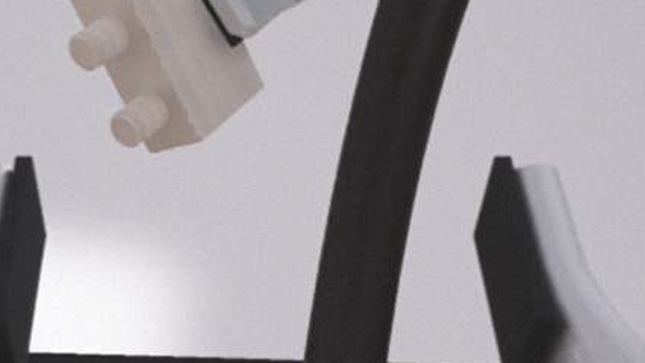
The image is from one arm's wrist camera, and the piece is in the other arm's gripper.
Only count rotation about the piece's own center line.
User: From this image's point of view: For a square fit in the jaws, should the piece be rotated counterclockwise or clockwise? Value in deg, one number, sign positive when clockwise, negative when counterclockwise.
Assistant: -7

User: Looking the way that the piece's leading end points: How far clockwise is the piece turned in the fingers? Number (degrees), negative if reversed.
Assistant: -7

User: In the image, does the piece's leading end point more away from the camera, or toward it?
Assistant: toward

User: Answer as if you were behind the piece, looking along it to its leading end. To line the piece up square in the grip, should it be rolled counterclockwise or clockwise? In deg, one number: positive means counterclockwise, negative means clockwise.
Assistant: -7

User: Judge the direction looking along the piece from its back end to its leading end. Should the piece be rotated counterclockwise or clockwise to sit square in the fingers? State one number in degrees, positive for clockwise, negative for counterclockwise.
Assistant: +7
